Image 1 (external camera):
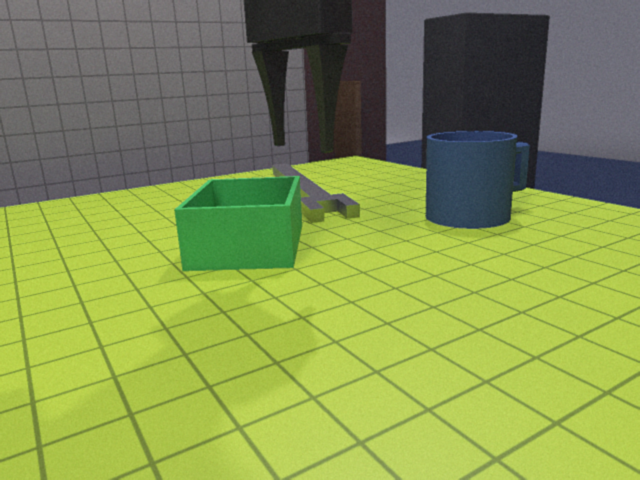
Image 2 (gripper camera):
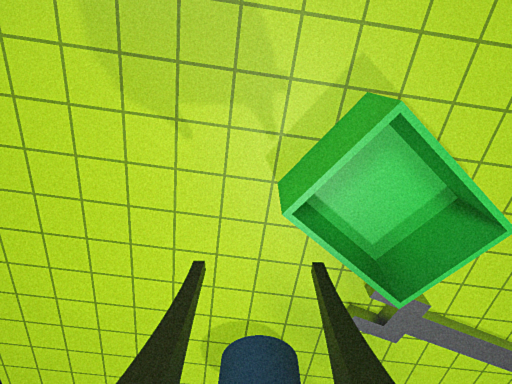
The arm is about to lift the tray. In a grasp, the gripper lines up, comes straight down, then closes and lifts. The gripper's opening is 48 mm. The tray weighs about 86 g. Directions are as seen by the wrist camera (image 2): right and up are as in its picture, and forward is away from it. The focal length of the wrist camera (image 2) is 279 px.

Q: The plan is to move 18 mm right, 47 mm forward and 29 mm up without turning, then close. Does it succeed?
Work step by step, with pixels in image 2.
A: Open fingertips: (247, 198) and (325, 199)
Their height above the table: 35 mm
Way in: clear.
The fingers overlap it by 13 mm from their tips.
Width at the pads: 10 mm
Once gripped, the pads press on it about 15° from head-on.
Weight: about 86 g
Center of mass: (380, 200), 64 mm horizontally from the middle of where it's gripped
The pads can hold that.
Answer: Yes.

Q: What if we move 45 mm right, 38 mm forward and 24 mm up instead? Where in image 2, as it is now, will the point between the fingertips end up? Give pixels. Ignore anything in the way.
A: (334, 208)

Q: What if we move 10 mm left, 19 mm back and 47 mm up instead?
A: (232, 156)
